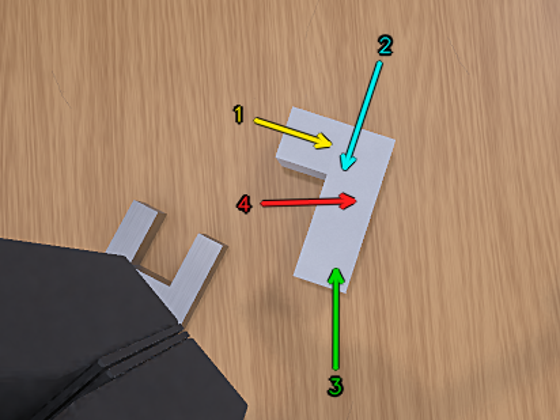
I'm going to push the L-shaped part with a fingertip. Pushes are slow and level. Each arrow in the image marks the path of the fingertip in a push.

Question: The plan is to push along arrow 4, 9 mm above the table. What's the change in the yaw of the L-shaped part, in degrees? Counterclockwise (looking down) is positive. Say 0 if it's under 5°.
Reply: 30
